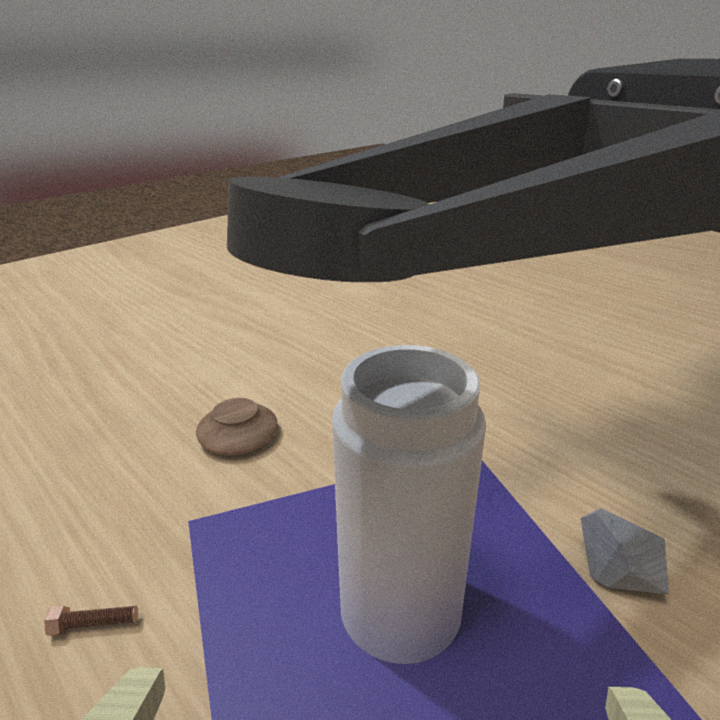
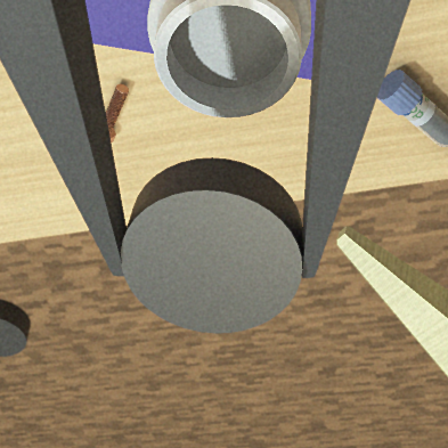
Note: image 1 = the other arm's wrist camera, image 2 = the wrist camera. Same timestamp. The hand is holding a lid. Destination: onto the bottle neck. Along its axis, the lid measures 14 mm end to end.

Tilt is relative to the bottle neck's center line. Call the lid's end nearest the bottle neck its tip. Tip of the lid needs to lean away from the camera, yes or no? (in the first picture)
Yes
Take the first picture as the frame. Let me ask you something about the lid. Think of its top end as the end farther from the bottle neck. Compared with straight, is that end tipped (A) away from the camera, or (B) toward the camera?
A
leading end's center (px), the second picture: (216, 231)
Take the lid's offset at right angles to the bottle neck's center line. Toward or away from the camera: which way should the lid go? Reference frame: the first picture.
Away from the camera
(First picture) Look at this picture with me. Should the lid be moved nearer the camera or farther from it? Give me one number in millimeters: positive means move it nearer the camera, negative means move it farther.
-11 mm
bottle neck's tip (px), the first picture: (409, 376)
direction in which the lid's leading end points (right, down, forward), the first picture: [-0.13, 0.92, 0.38]
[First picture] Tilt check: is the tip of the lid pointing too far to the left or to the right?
left
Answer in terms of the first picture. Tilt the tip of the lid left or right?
Right
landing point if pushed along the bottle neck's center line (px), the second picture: (222, 132)
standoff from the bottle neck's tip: 38 mm
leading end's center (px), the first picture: (324, 256)
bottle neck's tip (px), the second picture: (227, 60)
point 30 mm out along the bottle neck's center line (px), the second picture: (222, 136)
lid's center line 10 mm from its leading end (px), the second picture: (212, 256)
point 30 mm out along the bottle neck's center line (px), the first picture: (414, 273)
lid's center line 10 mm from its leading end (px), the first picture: (329, 211)
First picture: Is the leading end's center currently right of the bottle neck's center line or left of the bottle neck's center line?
left
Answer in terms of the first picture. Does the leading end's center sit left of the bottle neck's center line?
yes
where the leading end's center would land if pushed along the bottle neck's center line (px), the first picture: (331, 398)
